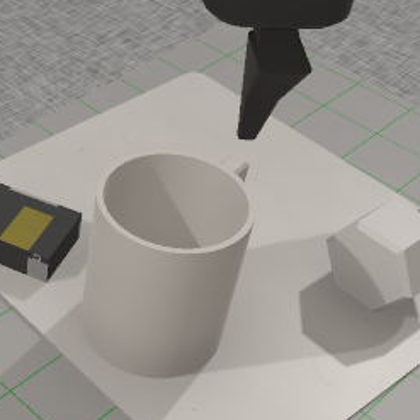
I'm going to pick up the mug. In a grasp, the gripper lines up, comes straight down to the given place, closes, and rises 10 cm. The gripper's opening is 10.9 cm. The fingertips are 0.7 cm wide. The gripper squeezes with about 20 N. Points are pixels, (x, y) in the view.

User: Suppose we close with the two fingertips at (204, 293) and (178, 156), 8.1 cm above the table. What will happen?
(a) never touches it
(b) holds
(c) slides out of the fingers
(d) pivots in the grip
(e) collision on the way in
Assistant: b
